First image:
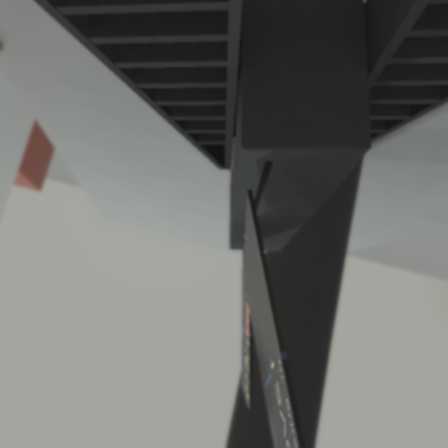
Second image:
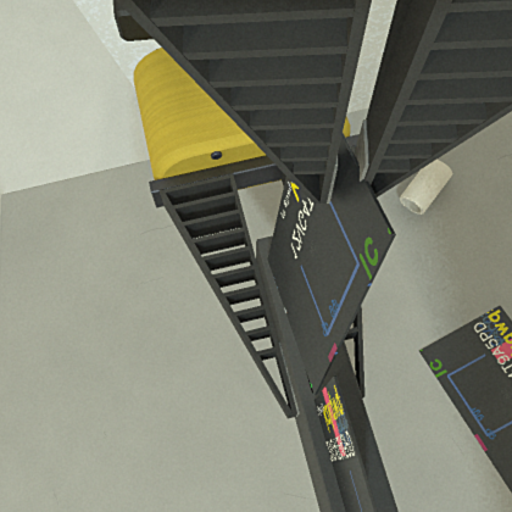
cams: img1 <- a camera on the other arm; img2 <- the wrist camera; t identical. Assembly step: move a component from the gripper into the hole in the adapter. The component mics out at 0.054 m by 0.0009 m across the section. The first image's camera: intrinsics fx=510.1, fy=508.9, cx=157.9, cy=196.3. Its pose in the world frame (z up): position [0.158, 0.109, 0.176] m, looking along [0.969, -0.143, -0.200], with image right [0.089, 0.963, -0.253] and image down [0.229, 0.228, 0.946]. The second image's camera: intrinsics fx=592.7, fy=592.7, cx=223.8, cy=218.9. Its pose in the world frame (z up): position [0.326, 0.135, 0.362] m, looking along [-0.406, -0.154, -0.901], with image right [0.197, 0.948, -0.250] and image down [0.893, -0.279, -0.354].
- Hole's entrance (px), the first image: (258, 195)
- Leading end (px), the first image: (246, 241)
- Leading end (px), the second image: (290, 322)

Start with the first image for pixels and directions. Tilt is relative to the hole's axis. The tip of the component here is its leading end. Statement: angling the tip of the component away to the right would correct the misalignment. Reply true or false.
true

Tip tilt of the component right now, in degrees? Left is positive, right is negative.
+10.5°
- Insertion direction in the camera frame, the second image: [0.04, 0.40, 0.91]
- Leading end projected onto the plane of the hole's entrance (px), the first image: (246, 198)

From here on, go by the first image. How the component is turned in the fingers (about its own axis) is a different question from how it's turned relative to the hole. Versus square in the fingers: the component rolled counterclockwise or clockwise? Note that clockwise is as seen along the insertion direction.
Counterclockwise
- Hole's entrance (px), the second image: (292, 318)
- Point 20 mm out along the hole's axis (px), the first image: (258, 282)
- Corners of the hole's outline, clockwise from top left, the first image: (265, 161), (273, 162), (254, 217), (249, 217)
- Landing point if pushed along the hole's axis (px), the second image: (288, 328)

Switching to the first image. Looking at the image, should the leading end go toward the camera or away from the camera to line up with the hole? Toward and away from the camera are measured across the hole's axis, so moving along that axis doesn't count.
Toward

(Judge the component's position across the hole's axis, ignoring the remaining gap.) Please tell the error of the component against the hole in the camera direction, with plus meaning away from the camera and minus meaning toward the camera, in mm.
+3.4 mm
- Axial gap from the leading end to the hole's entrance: 10.2 mm
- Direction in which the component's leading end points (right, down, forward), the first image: [-0.10, -0.89, 0.45]

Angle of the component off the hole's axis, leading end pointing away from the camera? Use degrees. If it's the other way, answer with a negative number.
12.4

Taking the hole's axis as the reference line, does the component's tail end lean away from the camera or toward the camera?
Toward
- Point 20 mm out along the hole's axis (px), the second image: (296, 303)

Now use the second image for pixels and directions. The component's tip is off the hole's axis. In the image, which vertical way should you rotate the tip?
Up

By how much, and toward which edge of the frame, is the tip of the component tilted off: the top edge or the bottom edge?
14.7° toward the bottom edge
